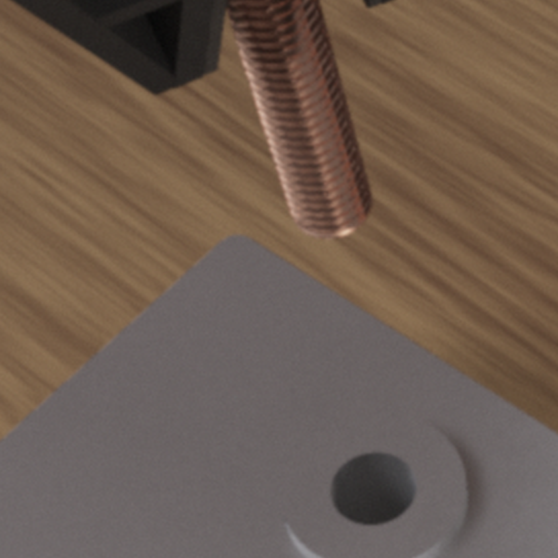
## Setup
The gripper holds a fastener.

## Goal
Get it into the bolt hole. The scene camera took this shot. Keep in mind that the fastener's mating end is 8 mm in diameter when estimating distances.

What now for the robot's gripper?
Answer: Tilt the fastener's upper end 4 degrees to the right, pivoting on its lower end. Shift the fastener 1 mm to the left. Then slide it straight in.
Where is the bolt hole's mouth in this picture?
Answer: [373, 488]
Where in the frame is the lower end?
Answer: [332, 207]
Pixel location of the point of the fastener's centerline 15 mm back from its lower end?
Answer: [301, 103]
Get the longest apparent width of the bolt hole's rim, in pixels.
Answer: 87 px
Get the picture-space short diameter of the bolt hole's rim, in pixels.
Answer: 72 px
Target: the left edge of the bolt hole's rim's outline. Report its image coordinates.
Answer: [330, 496]
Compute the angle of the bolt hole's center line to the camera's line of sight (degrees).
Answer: 34 degrees
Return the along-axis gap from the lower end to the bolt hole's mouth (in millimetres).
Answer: 48 mm
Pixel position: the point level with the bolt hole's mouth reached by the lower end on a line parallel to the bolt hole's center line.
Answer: [380, 486]
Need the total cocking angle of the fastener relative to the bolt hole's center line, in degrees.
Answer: 4 degrees
